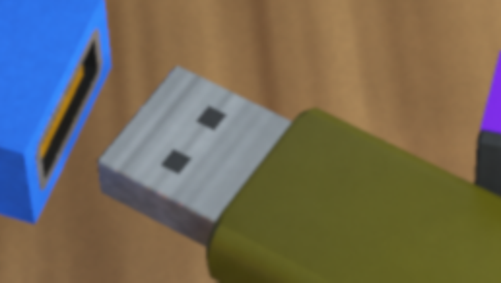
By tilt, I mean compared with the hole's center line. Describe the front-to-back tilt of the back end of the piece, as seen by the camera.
Leaning toward the camera
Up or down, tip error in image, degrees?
Up 11°
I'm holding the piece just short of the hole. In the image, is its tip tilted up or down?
Up
